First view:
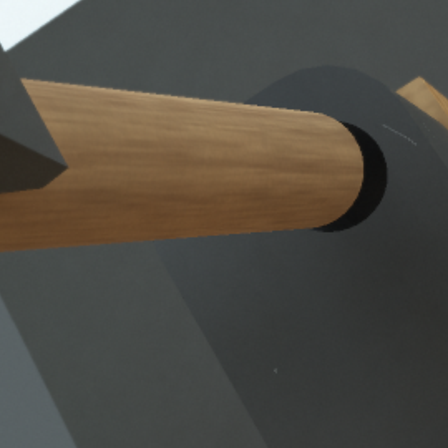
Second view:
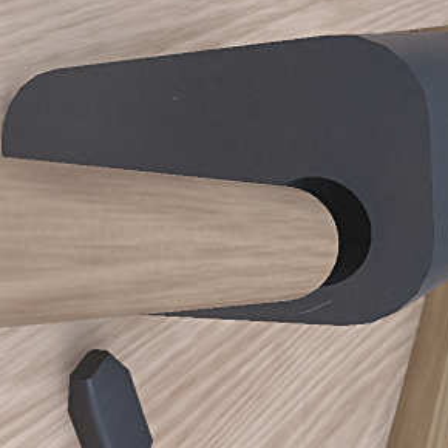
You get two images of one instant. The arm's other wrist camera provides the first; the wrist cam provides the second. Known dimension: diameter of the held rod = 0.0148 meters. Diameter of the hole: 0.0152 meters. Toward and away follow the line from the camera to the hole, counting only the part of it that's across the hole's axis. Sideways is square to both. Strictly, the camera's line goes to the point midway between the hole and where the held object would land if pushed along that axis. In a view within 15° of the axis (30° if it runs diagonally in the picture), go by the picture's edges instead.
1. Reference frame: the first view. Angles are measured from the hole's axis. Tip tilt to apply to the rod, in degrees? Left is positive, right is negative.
+8°

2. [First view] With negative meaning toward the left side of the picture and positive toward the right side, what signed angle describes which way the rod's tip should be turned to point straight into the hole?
-8°

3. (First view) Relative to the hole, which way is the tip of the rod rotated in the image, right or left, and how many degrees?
Right, 8 degrees

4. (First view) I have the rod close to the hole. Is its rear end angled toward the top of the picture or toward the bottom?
Bottom

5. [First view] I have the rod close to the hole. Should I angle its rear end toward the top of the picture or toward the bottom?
Top
